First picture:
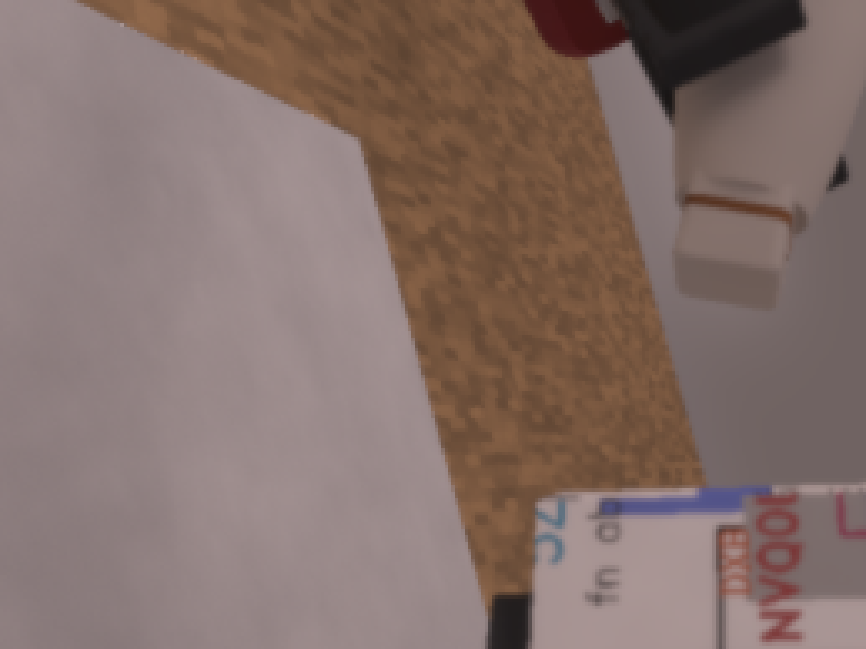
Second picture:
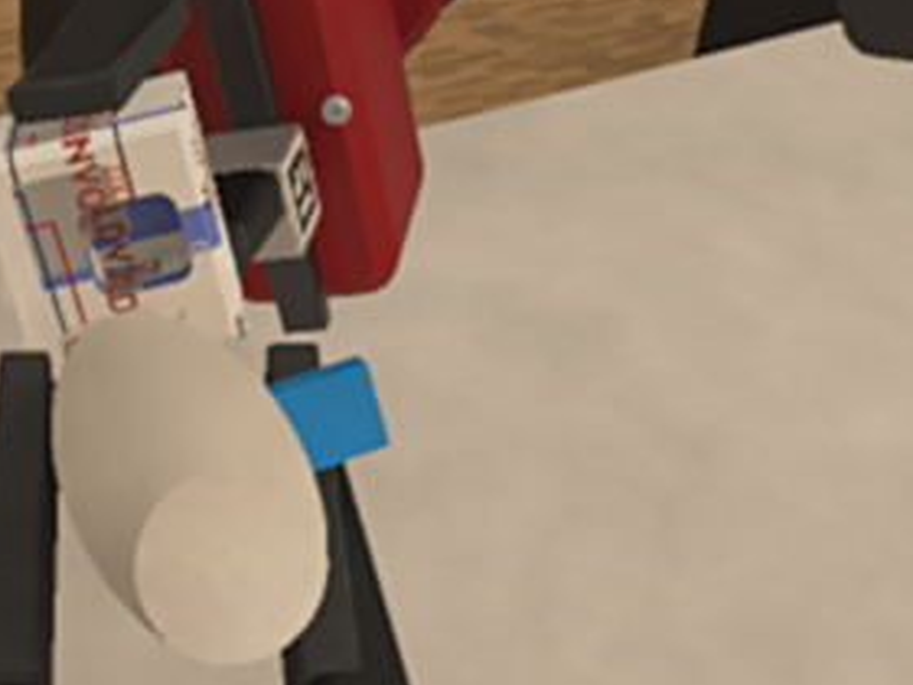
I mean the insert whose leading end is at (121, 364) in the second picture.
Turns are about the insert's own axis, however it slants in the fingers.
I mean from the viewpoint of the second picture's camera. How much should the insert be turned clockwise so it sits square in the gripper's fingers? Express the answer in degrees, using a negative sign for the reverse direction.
15
